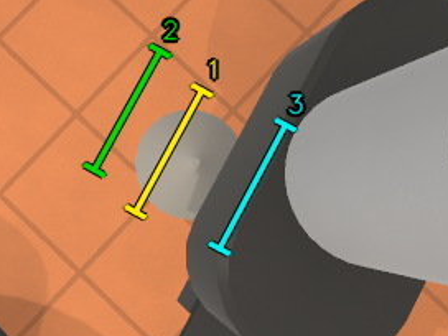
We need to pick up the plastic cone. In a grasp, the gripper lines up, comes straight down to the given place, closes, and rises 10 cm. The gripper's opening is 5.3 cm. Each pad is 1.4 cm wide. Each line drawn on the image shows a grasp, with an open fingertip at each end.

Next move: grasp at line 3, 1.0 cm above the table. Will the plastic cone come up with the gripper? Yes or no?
No
